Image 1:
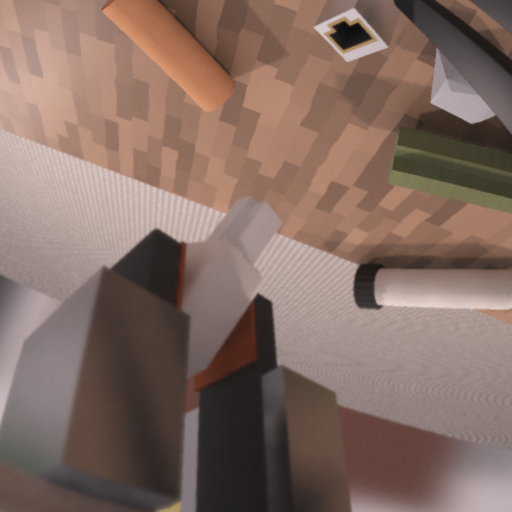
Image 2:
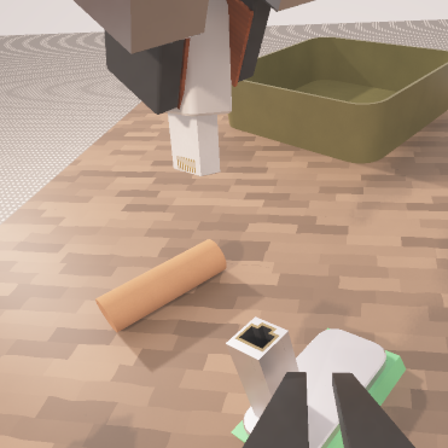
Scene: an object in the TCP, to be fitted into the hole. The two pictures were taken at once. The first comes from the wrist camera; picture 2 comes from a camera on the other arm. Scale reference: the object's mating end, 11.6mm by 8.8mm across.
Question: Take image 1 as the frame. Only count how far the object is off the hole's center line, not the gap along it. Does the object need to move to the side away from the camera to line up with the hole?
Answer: No

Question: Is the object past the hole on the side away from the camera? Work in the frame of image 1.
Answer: Yes

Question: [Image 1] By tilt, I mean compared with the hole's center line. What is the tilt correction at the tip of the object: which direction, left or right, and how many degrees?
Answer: Left, 9°

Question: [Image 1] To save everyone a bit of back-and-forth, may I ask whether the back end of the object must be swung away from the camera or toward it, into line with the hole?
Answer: Away

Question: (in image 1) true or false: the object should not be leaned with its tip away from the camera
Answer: true

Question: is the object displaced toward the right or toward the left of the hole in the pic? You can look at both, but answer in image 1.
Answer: toward the left

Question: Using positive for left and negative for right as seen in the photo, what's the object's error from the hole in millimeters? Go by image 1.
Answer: +2.8 mm
